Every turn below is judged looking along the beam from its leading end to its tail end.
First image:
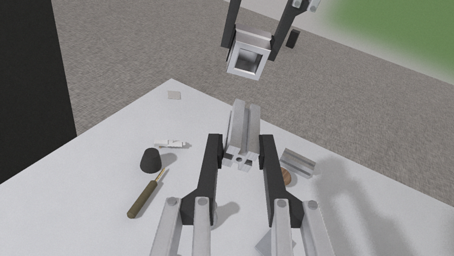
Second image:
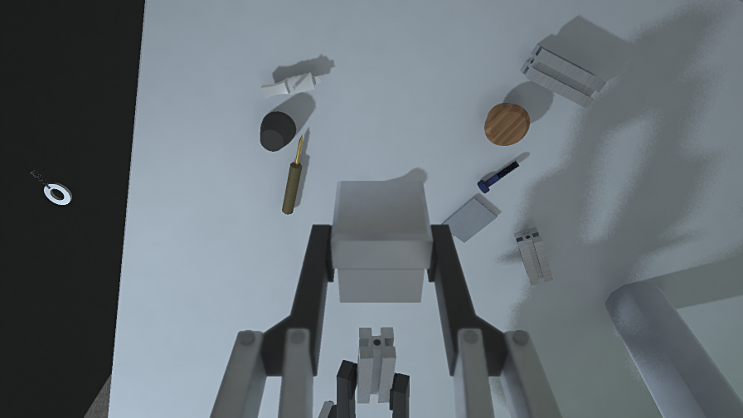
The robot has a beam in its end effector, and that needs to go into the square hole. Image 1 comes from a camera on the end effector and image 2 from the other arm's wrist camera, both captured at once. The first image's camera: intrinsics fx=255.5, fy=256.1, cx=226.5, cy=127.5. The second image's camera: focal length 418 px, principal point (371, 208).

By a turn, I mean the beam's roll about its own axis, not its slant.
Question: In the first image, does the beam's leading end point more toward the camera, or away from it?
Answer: away

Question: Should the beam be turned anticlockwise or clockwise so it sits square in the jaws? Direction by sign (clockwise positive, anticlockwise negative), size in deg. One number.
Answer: 19

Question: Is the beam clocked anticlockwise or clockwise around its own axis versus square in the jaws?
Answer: anticlockwise

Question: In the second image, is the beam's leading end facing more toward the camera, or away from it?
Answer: toward
